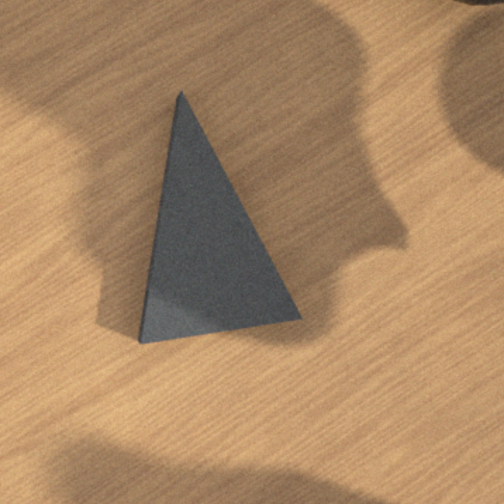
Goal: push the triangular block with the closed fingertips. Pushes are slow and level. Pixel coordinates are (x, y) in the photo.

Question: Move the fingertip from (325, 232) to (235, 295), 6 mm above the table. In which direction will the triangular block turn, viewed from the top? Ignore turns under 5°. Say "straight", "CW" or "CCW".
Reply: CW
